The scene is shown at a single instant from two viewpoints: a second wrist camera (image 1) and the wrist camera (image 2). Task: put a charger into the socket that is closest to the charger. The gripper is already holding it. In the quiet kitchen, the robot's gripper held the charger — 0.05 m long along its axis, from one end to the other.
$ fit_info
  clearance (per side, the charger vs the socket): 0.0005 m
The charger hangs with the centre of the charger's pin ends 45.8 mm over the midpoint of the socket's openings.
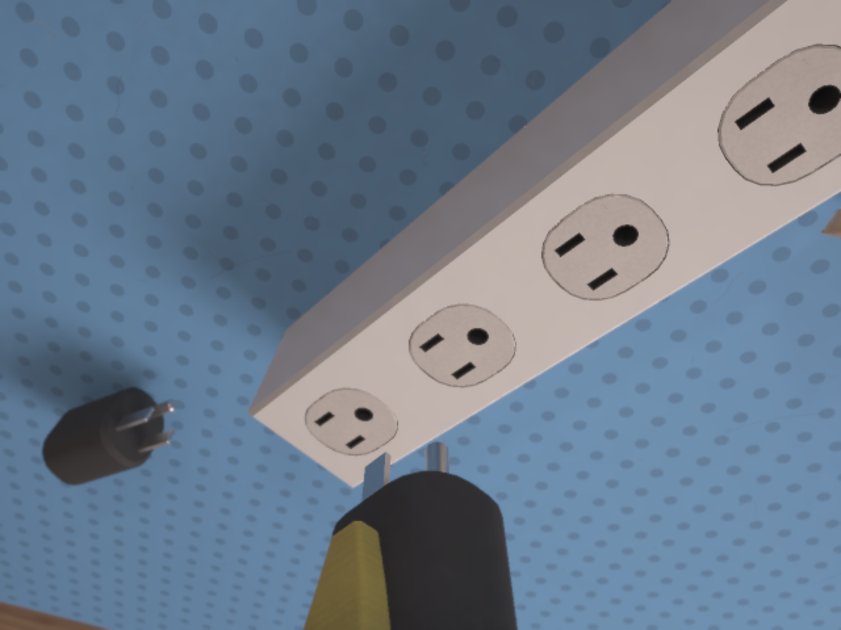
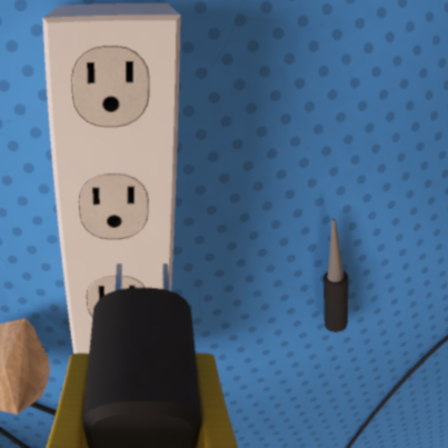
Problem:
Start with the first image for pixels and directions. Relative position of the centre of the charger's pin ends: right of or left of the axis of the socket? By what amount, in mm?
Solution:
Left, 6.9 mm
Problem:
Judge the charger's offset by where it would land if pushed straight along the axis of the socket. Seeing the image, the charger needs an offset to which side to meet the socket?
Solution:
The right
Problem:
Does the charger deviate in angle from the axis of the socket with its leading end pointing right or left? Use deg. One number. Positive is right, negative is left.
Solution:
-6
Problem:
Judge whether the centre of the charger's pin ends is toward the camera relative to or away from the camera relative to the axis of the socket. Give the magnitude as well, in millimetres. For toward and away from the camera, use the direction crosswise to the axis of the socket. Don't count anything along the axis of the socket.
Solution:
Toward, 4.6 mm
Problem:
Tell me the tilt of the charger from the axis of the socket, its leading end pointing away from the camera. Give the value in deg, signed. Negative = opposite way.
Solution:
3
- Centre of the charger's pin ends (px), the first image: (416, 462)
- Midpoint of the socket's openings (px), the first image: (461, 347)
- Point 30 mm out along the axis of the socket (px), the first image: (453, 428)
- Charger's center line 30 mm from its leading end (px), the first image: (416, 593)
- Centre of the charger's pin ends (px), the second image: (142, 283)
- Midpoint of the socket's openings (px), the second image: (113, 207)
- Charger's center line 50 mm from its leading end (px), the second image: (142, 442)
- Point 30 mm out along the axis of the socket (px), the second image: (113, 254)
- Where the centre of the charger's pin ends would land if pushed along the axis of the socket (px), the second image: (136, 205)
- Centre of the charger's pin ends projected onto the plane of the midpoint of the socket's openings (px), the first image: (437, 330)
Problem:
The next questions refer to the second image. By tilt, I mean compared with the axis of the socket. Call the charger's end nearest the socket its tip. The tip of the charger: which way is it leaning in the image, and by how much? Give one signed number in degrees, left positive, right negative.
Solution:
-3°
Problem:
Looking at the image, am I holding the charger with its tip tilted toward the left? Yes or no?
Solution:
No
